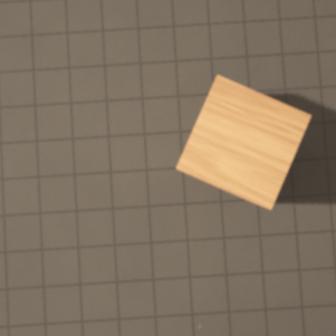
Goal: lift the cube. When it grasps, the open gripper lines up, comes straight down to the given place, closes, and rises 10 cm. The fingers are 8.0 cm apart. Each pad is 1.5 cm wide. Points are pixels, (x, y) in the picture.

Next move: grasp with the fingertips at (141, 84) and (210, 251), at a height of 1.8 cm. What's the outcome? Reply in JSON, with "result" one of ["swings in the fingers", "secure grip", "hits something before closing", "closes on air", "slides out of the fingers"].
{"result": "slides out of the fingers"}
